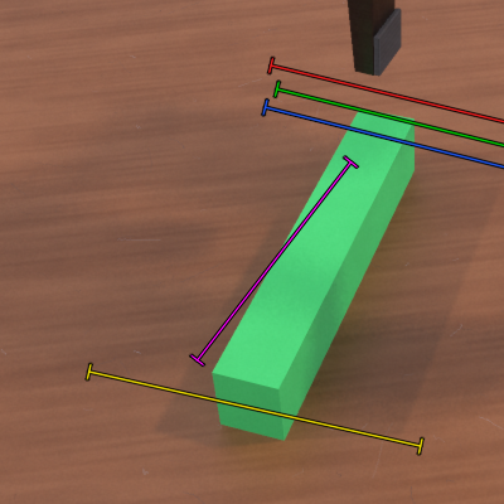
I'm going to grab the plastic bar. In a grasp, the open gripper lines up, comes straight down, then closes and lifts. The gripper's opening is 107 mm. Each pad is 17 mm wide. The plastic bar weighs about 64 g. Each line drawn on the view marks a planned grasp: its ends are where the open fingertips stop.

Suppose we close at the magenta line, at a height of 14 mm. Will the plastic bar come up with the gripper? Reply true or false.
false
